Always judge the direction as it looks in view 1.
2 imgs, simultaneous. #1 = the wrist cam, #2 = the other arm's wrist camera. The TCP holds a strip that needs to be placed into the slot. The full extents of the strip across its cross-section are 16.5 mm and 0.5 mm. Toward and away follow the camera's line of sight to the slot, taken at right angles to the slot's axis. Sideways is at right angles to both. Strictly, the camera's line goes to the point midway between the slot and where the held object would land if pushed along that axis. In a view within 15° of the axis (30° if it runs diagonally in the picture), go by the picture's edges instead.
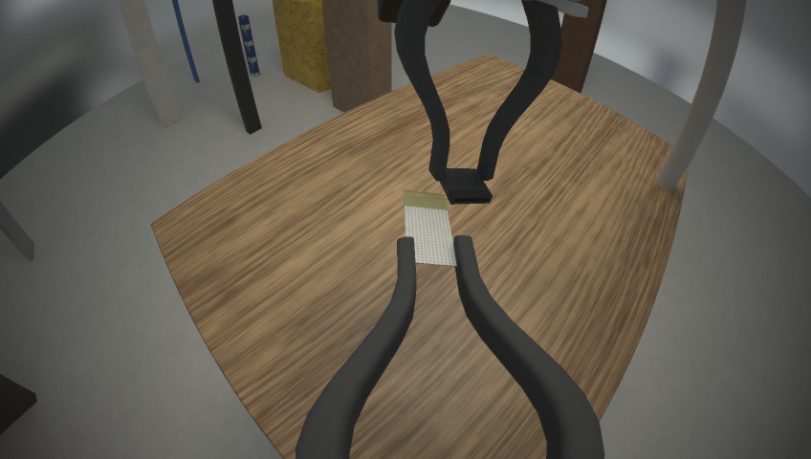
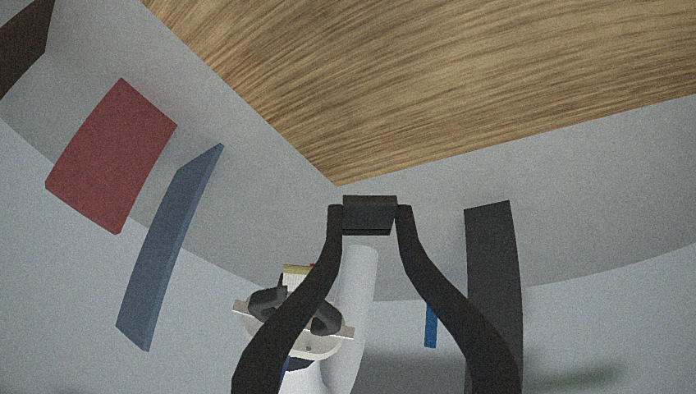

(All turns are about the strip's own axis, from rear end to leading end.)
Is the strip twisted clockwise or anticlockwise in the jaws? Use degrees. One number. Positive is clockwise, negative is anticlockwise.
10
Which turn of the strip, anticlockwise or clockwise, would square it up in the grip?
Anticlockwise
